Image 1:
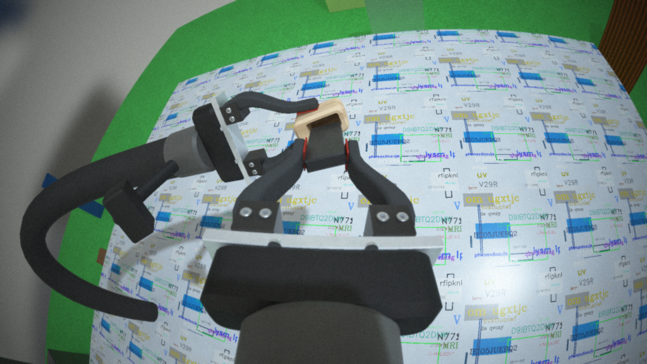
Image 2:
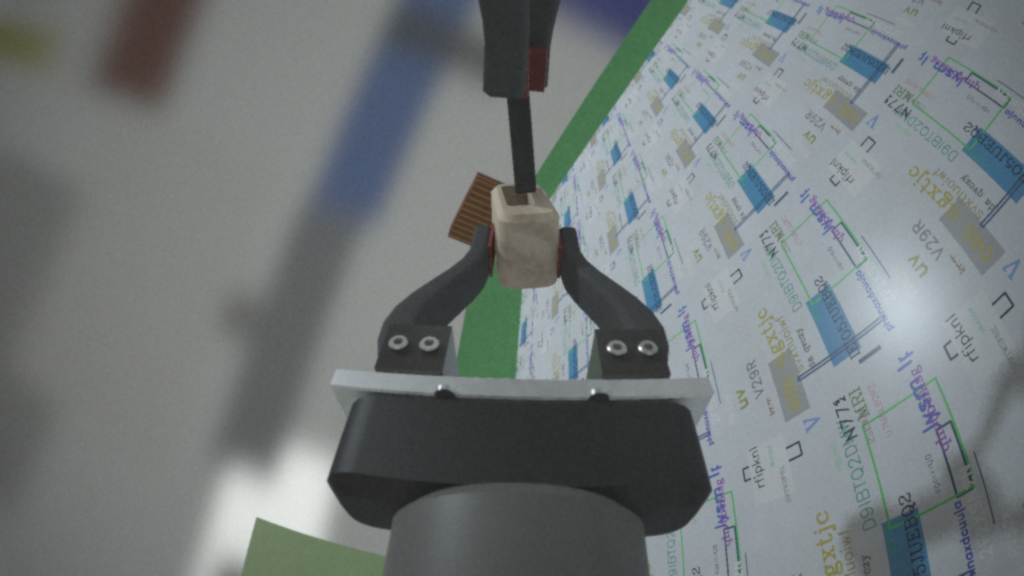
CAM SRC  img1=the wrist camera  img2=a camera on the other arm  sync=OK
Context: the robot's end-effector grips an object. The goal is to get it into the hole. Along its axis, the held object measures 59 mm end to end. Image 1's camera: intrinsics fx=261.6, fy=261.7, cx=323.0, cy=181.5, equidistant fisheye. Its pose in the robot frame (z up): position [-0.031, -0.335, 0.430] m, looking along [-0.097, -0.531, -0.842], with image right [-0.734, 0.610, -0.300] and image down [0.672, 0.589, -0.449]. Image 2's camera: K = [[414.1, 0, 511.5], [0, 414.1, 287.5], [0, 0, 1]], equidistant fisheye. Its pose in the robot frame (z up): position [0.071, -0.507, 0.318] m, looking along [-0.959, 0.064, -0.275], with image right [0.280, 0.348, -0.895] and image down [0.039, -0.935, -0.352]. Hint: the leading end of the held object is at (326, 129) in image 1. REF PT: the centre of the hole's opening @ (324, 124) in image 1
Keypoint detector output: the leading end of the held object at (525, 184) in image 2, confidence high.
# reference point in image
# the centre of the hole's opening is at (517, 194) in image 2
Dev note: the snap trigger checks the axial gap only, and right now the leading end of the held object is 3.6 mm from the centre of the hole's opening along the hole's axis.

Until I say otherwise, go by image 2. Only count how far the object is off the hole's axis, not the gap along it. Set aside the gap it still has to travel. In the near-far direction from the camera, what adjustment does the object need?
Move it nearer the camera.
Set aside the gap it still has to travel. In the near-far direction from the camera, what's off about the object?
It's too far from the camera.
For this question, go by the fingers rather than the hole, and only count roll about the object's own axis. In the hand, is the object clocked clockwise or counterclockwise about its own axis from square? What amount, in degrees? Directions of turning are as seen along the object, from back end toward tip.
counterclockwise, 17°
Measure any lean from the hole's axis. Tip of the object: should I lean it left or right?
Left.
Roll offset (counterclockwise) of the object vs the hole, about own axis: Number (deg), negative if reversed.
-7
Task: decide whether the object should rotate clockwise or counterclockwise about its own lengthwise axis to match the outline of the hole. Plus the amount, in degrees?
counterclockwise, 7°
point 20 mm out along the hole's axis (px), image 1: (324, 134)
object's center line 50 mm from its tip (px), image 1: (325, 156)
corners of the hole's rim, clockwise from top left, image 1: (305, 124), (337, 112), (342, 124), (311, 136)
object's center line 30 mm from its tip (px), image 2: (519, 107)
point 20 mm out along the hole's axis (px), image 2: (517, 143)
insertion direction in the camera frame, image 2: [0.01, 0.86, 0.51]
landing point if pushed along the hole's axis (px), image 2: (525, 193)
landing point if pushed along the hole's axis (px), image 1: (326, 127)
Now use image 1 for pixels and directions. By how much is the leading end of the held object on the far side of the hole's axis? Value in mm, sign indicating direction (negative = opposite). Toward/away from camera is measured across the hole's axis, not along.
+3
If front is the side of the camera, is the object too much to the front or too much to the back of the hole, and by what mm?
Too much to the back, 3 mm.
